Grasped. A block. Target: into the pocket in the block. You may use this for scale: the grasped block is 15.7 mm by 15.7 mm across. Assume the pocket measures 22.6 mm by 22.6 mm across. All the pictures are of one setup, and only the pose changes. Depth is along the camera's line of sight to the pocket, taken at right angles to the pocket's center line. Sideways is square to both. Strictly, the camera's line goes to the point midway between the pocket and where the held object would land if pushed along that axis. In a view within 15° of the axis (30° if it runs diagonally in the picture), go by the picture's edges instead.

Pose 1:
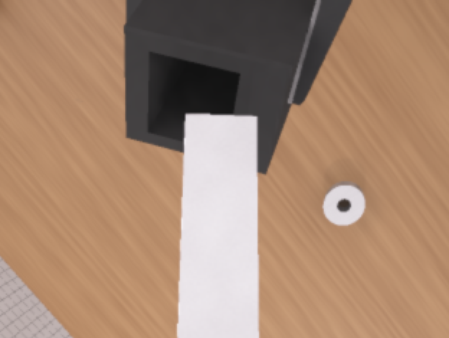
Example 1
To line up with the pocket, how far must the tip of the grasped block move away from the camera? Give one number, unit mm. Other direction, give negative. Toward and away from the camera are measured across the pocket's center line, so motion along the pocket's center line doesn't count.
6

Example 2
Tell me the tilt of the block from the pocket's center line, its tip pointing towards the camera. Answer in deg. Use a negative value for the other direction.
10.8

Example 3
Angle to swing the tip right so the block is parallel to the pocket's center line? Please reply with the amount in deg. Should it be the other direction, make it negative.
20.7

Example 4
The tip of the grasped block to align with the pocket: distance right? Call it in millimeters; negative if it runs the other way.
-9
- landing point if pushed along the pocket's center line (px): (232, 104)
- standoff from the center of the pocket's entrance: 13 mm

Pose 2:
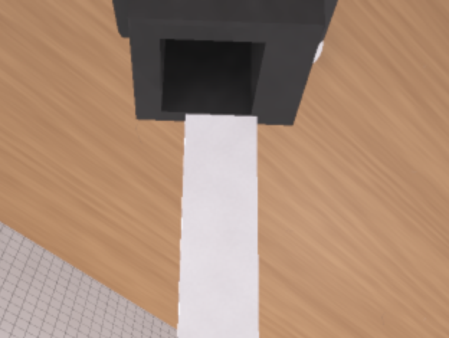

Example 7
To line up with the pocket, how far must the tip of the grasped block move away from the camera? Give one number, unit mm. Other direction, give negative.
-5

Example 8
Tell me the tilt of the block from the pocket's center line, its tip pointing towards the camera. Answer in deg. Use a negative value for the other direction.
0.0

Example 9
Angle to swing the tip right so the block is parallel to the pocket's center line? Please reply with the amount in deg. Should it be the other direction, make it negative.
0.6

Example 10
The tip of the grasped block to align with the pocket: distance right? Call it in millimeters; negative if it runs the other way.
-2
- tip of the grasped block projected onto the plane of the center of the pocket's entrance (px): (219, 94)
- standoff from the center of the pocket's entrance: 11 mm

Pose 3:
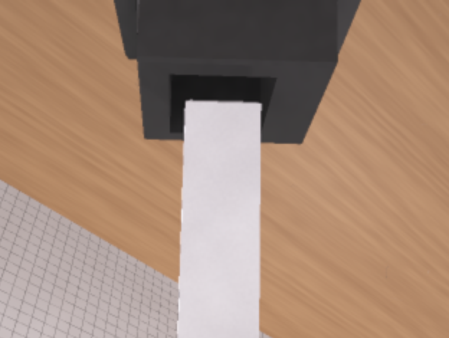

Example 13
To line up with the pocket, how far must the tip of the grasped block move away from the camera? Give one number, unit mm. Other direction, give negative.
3

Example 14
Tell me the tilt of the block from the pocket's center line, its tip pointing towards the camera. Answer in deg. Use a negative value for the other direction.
0.0

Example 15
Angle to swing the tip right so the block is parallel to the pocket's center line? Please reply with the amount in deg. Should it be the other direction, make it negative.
0.1

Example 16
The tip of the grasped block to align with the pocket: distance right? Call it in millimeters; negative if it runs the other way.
0
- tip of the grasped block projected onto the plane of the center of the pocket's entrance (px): (220, 99)
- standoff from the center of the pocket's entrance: 5 mm

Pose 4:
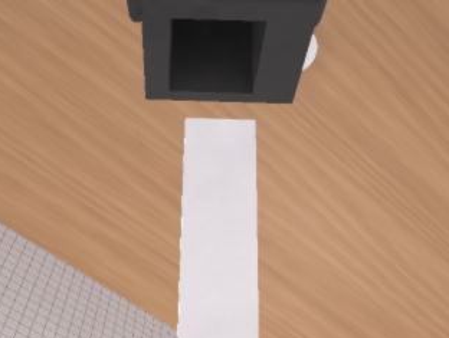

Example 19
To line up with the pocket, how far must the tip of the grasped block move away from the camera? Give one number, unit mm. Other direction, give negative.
0

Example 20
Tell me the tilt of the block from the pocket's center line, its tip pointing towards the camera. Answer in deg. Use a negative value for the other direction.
-0.2

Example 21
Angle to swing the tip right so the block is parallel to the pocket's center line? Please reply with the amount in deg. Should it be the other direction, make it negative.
0.0

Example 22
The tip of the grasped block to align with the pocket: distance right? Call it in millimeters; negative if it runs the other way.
-1
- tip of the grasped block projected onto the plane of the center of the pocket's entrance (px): (218, 59)
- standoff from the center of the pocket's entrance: 24 mm

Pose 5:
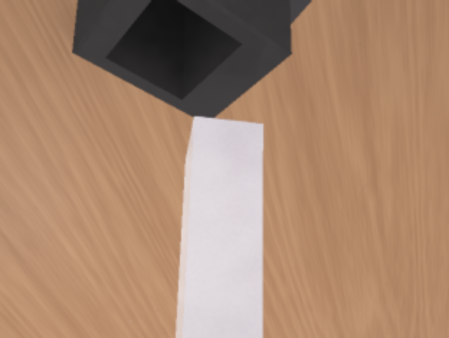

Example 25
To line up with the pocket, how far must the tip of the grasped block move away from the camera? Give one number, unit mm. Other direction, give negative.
-10

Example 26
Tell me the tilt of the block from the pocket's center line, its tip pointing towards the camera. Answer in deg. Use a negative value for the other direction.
-2.0

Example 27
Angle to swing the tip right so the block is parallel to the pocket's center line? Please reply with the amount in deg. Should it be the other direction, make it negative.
-1.1

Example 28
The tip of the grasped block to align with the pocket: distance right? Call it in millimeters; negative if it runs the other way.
-12
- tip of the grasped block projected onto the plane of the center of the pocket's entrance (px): (223, 83)
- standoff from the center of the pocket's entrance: 16 mm

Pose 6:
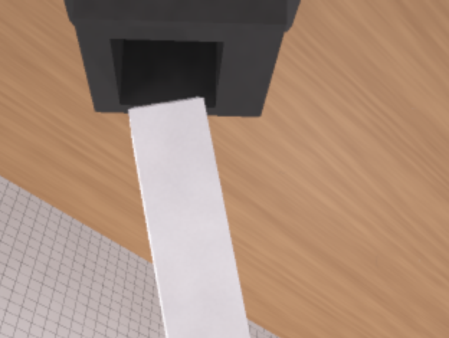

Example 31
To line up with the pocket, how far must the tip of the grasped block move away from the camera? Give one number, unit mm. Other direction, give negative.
-3

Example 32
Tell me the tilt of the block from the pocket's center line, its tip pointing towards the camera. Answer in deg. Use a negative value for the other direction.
0.0

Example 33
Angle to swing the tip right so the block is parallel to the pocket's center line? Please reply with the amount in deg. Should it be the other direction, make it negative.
11.9

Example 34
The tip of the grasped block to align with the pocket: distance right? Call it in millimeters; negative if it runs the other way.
0
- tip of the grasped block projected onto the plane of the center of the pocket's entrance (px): (166, 84)
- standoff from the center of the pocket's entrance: 9 mm

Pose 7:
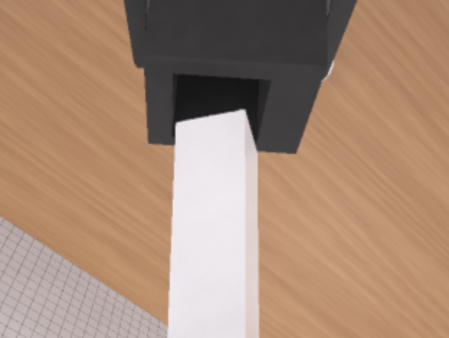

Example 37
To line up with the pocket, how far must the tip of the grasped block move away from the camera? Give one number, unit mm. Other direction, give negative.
4

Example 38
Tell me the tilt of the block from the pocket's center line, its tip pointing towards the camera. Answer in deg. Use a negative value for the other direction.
0.3

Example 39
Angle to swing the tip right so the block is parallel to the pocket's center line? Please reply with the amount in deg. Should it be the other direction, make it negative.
2.5

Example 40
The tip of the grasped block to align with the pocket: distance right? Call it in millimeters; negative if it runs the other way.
0
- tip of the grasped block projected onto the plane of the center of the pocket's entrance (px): (220, 98)
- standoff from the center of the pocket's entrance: 10 mm
